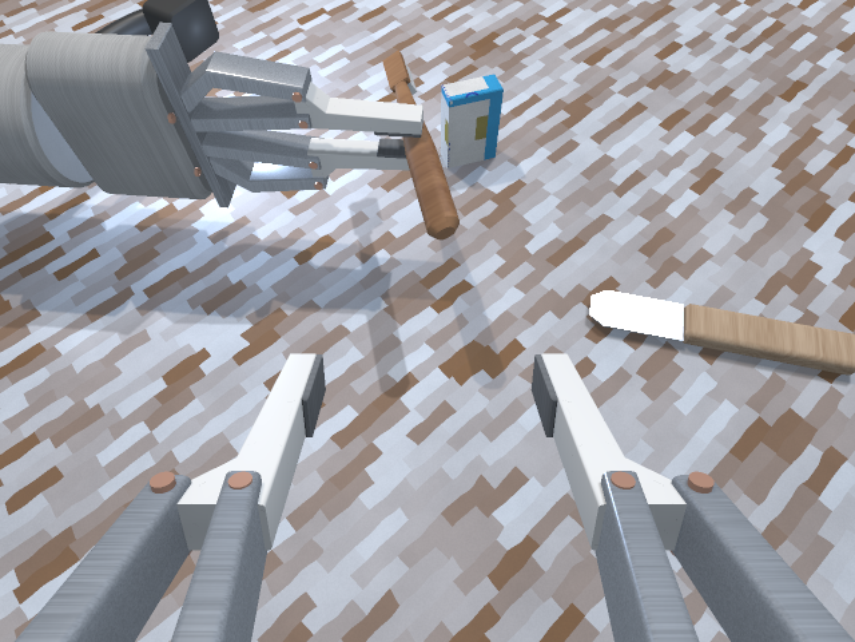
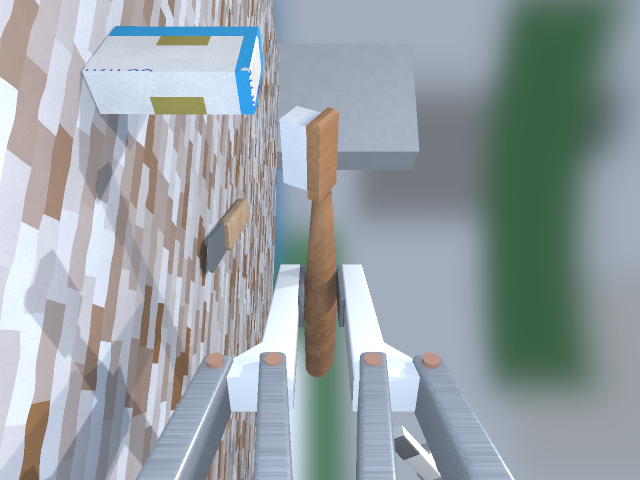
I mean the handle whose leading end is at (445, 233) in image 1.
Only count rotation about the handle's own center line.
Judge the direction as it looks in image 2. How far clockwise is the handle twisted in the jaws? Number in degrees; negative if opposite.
30
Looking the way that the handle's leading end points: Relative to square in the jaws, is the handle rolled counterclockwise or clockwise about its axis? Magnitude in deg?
clockwise, 30°
